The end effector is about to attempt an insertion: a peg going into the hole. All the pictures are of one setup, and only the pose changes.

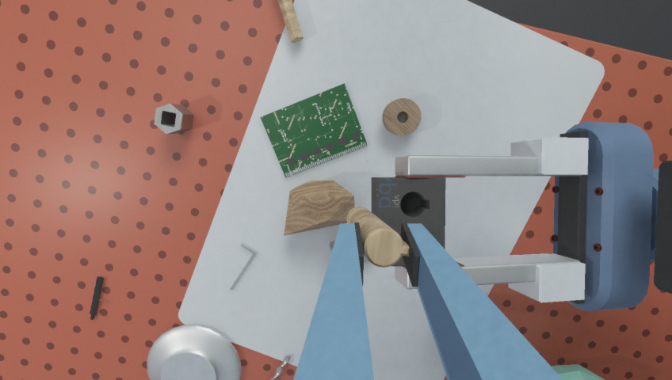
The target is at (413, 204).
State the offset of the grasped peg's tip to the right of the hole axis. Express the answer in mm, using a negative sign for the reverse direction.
-32.0
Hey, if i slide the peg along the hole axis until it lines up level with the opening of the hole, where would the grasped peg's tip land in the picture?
(356, 213)
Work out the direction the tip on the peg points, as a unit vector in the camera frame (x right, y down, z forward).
[-0.05, -0.06, 1.00]
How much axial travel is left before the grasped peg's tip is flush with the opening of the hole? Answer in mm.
Can't tell exactly from nearly end-on: about 18 to 41 mm. A side view would help.

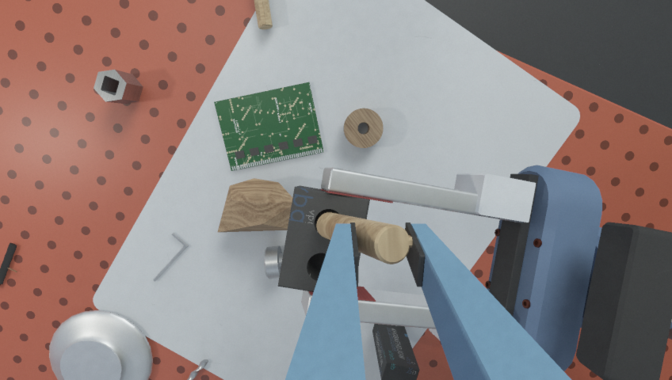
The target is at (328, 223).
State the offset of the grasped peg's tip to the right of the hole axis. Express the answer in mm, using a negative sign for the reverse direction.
-0.1
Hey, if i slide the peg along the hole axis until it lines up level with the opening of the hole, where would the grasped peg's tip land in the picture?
(328, 224)
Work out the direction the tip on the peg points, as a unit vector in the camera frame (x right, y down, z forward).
[-0.32, 0.00, 0.95]
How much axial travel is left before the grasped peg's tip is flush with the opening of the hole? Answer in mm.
Can't tell exactly from nearly end-on: about 0 to 17 mm. A side view would help.

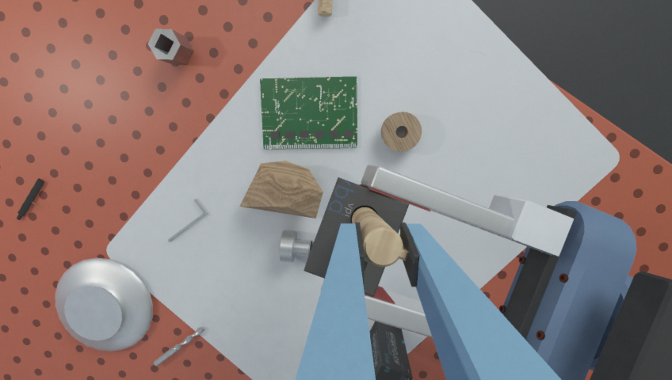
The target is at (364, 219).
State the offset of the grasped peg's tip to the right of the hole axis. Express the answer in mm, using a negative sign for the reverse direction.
-0.3
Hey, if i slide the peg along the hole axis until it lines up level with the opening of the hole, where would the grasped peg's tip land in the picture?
(364, 219)
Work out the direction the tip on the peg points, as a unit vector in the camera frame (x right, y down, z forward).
[-0.01, -0.05, 1.00]
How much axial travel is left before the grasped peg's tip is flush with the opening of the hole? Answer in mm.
Can't tell exactly from nearly end-on: about 0 to 16 mm. A side view would help.

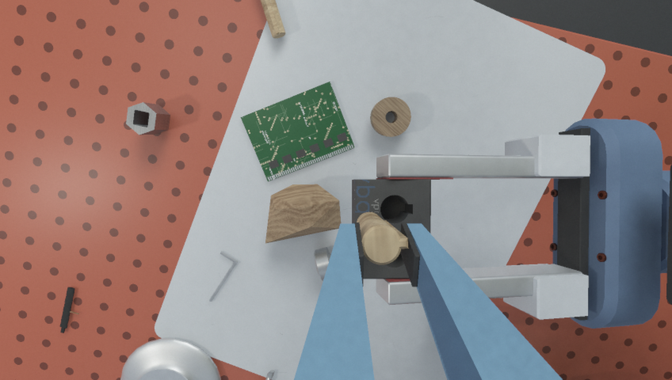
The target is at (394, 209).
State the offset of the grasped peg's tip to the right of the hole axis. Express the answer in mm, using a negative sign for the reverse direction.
-13.0
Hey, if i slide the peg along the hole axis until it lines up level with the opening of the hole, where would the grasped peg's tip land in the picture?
(368, 224)
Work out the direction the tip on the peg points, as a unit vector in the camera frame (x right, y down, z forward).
[0.03, 0.00, 1.00]
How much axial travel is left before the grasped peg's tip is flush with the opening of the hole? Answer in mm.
Can't tell exactly from nearly end-on: about 0 to 16 mm. A side view would help.

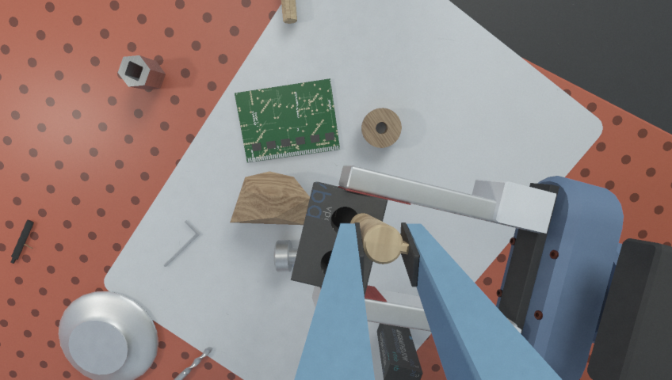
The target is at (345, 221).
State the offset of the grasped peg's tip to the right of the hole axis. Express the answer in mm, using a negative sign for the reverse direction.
8.7
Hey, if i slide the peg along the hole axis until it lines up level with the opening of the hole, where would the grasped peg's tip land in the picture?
(362, 225)
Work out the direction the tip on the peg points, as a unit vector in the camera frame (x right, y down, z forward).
[-0.02, 0.01, 1.00]
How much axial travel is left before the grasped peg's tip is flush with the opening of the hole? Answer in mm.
Can't tell exactly from nearly end-on: about 0 to 14 mm. A side view would help.

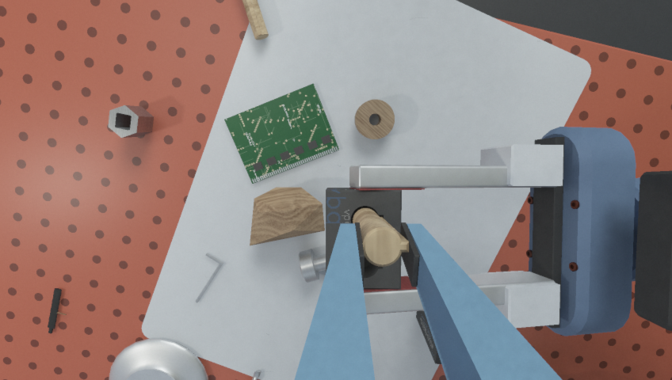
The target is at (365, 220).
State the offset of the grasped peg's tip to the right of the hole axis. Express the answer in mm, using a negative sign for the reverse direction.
0.0
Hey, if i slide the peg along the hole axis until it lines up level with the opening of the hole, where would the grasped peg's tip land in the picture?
(365, 220)
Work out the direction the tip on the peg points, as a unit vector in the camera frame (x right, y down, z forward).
[0.00, -0.04, 1.00]
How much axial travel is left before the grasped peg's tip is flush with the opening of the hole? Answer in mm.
Can't tell exactly from nearly end-on: about 0 to 16 mm. A side view would help.

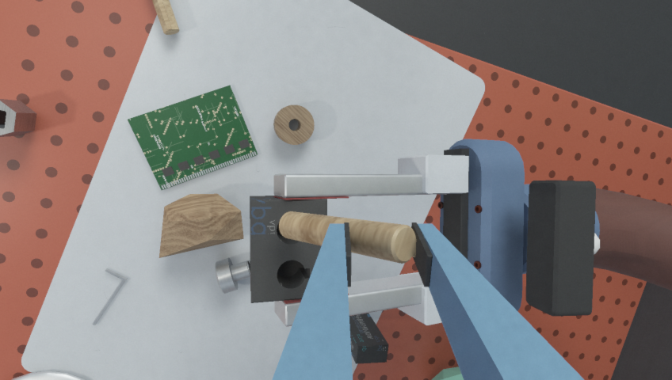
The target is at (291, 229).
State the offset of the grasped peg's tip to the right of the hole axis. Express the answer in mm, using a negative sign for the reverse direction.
-2.0
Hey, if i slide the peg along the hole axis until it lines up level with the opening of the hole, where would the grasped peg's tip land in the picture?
(287, 221)
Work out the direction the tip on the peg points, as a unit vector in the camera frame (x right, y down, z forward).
[-0.65, -0.02, 0.76]
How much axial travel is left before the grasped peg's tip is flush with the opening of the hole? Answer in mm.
Can't tell exactly from nearly end-on: about 6 to 25 mm. A side view would help.
